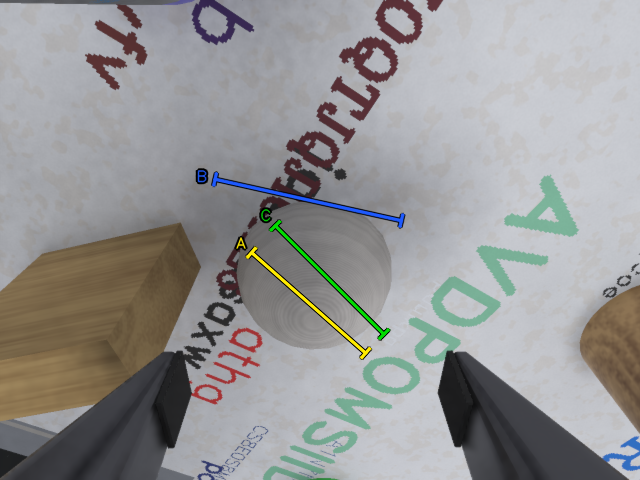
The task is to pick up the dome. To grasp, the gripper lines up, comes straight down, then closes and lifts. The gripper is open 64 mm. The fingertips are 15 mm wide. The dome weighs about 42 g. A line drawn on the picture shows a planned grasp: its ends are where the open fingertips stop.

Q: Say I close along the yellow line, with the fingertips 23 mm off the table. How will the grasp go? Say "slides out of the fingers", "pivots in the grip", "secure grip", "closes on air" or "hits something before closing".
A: slides out of the fingers
